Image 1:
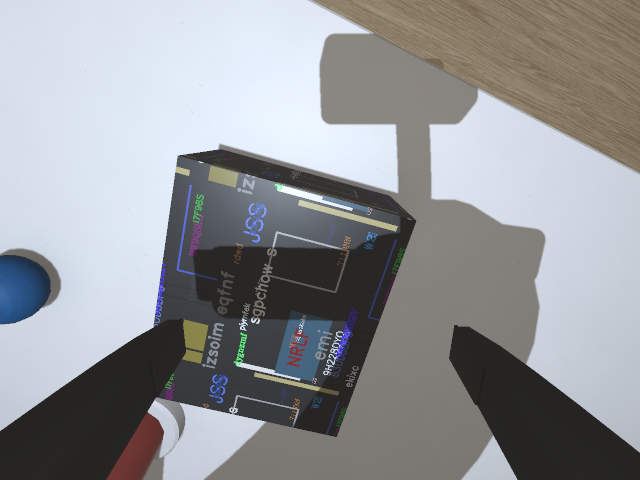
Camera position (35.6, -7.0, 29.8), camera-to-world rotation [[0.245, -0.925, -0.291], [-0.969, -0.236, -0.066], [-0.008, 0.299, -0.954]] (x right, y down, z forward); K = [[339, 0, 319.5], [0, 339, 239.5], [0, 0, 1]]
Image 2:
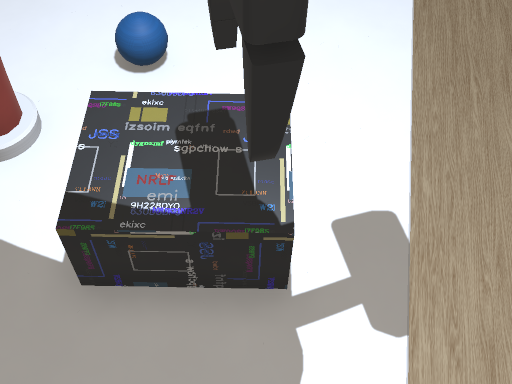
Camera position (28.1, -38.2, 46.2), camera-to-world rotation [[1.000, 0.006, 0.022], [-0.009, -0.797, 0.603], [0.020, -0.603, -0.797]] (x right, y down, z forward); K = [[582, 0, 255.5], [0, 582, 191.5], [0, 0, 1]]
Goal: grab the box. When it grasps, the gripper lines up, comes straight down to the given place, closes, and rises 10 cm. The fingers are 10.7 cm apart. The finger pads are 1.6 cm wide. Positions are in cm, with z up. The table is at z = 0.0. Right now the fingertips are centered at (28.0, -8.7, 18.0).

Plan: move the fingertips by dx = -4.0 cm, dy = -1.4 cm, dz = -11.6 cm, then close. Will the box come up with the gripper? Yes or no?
No
